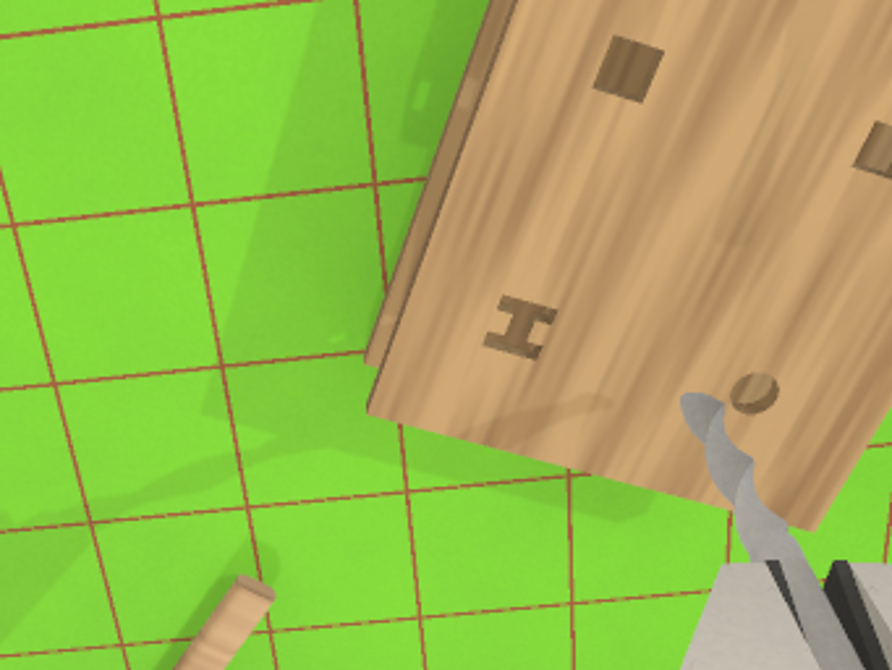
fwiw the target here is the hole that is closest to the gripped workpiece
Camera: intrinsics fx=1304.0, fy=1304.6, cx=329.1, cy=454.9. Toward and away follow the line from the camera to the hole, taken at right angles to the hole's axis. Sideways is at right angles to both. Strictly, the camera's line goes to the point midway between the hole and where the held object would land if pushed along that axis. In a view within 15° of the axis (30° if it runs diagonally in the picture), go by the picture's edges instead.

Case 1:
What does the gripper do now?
Move the gripped workpiece 6.3 mm right and 8.0 mm to the far side. Then slide it straight in.
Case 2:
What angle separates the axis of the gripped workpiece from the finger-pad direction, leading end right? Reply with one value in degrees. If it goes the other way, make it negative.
0.0
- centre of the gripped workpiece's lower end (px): (699, 400)
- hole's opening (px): (754, 393)
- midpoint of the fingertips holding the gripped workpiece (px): (798, 578)
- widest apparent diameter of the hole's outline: 50 px
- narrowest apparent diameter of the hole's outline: 40 px
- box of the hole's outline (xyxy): [730, 372, 778, 414]
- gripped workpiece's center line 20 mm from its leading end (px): (743, 490)
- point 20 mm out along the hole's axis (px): (802, 477)
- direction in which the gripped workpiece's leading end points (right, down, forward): [0.00, -0.52, 0.85]
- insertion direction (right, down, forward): [0.00, -0.52, 0.85]
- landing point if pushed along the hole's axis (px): (684, 370)
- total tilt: 0.0°
